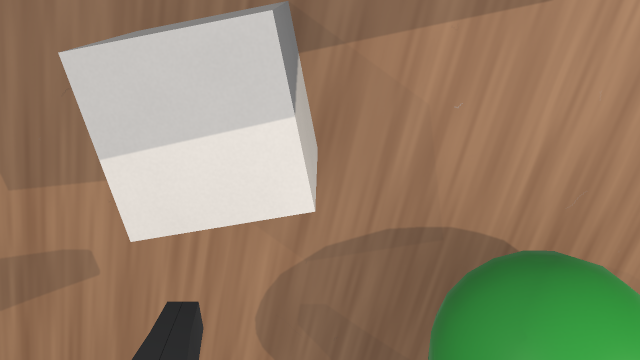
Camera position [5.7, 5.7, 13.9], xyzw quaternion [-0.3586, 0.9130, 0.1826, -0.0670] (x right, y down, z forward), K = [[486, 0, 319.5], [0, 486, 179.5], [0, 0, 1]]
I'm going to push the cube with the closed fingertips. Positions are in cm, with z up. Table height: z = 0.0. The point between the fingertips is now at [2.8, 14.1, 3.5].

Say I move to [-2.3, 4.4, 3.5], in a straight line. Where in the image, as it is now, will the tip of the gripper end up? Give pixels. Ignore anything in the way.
[611, 185]

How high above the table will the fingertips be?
3.5 cm

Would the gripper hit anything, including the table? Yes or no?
No

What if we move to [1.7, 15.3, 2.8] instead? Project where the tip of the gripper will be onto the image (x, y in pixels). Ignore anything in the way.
[196, 344]

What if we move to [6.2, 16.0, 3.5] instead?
[34, 282]

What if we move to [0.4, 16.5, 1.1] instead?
[218, 349]
